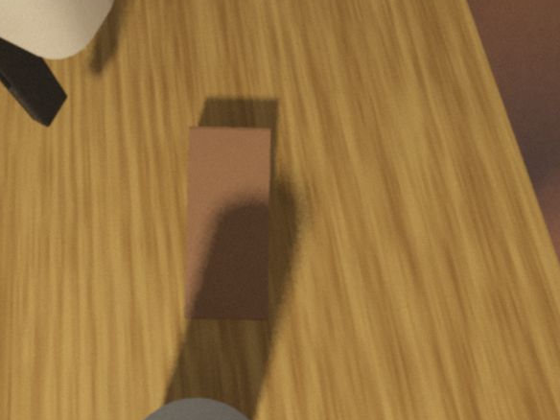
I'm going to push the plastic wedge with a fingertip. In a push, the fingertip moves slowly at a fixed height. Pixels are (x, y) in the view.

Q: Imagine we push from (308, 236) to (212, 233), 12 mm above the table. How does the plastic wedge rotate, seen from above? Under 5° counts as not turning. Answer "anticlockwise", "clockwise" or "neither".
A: clockwise

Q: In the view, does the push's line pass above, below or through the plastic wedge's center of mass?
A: Below it

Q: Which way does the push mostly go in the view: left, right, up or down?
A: left
